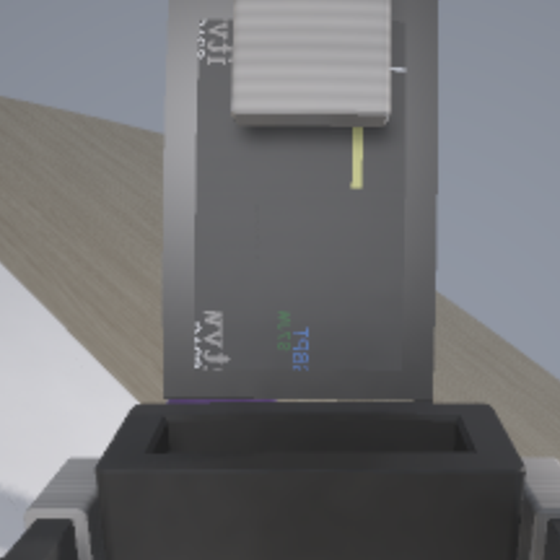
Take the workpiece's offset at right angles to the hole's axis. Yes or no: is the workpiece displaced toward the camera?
No
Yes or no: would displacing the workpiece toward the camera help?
Yes
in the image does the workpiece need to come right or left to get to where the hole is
right
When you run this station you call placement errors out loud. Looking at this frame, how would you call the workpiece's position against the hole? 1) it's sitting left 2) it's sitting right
1
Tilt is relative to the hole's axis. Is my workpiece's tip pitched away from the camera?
No.
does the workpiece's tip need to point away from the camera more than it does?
yes
